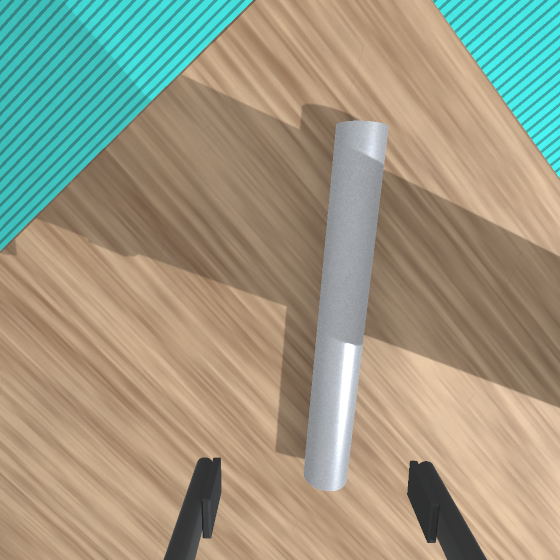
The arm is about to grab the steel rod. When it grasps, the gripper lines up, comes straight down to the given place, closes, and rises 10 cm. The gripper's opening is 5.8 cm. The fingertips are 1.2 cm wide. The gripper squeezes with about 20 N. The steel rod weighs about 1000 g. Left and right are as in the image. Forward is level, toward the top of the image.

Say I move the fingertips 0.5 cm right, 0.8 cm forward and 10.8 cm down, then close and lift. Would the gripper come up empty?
Yes.

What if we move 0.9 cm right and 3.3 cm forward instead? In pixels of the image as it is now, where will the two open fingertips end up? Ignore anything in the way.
(248, 376) and (445, 379)

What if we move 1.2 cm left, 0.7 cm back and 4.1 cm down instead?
(208, 422) and (346, 424)
